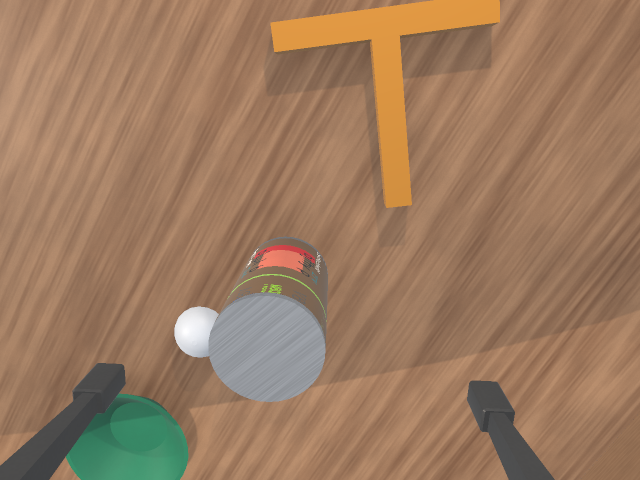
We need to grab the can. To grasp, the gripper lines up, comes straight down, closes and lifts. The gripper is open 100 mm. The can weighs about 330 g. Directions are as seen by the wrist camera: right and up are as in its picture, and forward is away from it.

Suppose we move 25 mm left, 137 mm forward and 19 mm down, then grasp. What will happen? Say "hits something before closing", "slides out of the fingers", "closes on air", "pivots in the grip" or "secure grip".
secure grip
